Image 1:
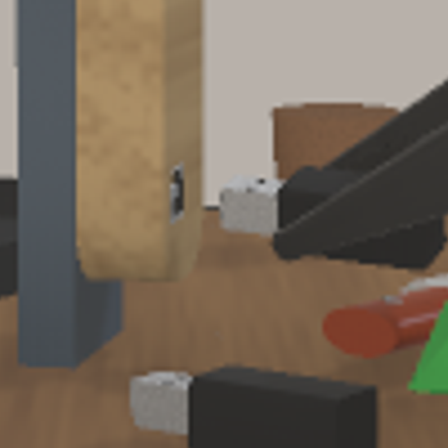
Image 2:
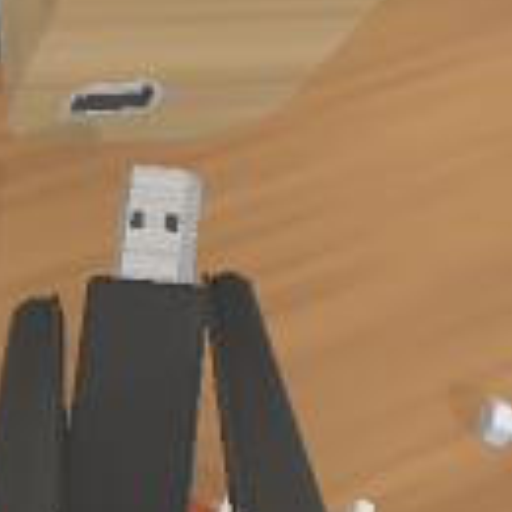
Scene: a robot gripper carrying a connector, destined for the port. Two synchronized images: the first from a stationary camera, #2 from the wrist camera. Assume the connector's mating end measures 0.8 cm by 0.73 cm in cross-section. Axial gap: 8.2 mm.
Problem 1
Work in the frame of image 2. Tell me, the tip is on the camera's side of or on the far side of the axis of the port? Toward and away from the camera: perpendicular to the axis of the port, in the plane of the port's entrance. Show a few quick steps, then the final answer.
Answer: Image 2: tip at [162, 175], port at [114, 97]
Image 1: tip at [228, 200], port at [177, 192]
Let g be the gap along the axis, d the offset away from image 2's camera, and s the offset to the right in image 2
s ≈ 4.0 mm
In image 2 it looks 8.7 mm out along the axis: 0.95 g + 0.31 d = 8.7
In image 1 it looks 1.0 mm across the axis (down is positive): 0.91 d - 0.4 s = 1.0
Solving: g = 8.2 mm, d = 2.9 mm
So: Far side
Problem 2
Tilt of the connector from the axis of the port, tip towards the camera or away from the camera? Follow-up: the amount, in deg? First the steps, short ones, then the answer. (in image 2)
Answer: If it were straight, the connector would be seen about 75° from end-on
It's seen about 75° from end-on
Its tail end leans 75 - 75 = 0°
So: 0°
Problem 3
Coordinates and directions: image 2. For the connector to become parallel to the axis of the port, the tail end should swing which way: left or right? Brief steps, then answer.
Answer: Tip at [162, 175]
30 mm back along its center line: [128, 483]
If it were straight, that would be at [203, 482]
The difference has a component of 74.2 px left
At about 10.47 px/mm, that's 74.2 / 10.47 = 7.1 mm
Its tail end leans asin(7.1 / 30) = 14° that way, so its tip points right
So: Right
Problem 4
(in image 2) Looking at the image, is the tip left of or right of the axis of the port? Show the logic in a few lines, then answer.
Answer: Tip at [162, 175], port at [114, 97]
Gap along the axis ≈ 8.2 mm
Pushed straight in, it lands at [152, 101]
Its miss has a component of 37.7 px right
Scale that way ≈ 9.38 px/mm
Offset = 37.7 / 9.38 = 4.0 mm
So: Right
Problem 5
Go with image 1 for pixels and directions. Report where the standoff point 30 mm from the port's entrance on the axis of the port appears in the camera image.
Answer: [347, 198]
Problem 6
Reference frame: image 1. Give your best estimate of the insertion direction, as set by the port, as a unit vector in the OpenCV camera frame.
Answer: [-0.97, 0.00, 0.24]
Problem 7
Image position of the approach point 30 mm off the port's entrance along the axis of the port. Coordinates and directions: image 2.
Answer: [149, 394]
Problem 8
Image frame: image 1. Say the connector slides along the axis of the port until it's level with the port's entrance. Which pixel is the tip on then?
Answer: [183, 198]
